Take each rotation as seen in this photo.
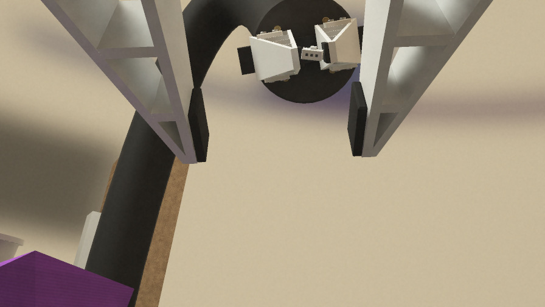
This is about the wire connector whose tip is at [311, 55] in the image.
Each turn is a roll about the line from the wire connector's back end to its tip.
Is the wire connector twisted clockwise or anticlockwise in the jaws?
Clockwise
